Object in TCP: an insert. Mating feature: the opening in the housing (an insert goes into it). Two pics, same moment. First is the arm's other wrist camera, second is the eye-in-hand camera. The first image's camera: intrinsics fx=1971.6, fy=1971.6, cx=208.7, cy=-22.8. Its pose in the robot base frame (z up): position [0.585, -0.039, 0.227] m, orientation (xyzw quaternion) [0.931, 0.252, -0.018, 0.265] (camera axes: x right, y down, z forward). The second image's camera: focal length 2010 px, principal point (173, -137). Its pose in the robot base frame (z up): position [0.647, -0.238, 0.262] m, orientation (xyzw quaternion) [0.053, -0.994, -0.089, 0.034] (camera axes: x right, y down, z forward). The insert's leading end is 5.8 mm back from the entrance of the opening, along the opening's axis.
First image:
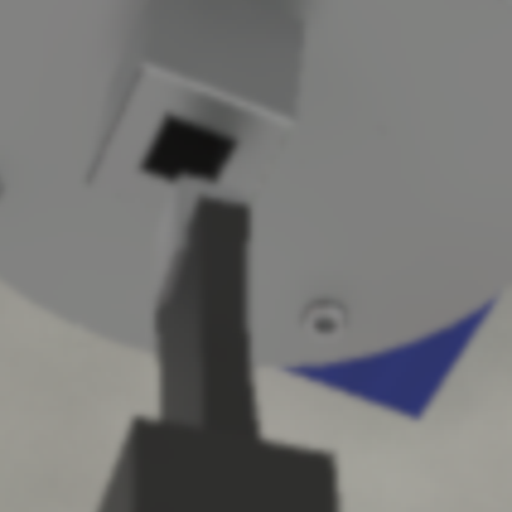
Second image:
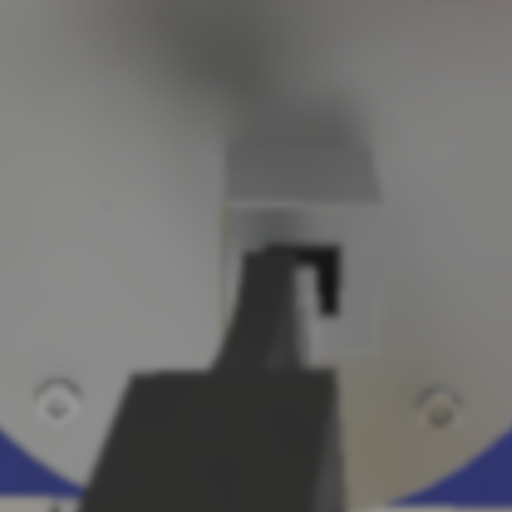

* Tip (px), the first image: (200, 200)
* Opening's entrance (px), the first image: (188, 155)
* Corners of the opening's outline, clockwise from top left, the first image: (165, 111), (240, 140), (210, 197), (137, 169)
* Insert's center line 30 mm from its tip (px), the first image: (204, 420)
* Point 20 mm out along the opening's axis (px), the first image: (166, 278)
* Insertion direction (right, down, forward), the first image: [0.09, -0.51, 0.85]
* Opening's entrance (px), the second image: (302, 280)
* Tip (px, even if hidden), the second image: (283, 295)
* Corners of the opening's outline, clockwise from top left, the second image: (264, 242), (342, 244), (340, 317), (262, 315)
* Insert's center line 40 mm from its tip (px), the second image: (240, 470)
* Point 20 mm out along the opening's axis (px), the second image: (311, 358)
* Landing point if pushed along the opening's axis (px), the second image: (281, 274)
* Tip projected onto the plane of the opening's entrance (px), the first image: (206, 166)
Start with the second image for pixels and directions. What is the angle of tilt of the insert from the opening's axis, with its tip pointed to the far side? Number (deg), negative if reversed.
1.6
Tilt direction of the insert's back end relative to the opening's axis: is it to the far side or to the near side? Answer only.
Near side
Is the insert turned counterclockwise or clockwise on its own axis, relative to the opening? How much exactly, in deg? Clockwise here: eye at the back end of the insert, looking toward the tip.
Counterclockwise, 5.7°
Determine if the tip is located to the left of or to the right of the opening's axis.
Left
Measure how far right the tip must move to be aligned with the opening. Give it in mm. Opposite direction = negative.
2.2
